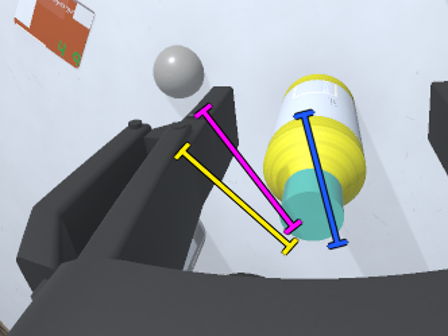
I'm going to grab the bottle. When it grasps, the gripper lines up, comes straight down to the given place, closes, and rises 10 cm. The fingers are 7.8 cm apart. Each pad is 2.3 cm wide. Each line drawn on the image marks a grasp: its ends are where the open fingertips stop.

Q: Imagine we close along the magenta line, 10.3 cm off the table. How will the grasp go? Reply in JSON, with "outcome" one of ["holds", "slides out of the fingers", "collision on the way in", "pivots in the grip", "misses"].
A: {"outcome": "slides out of the fingers"}
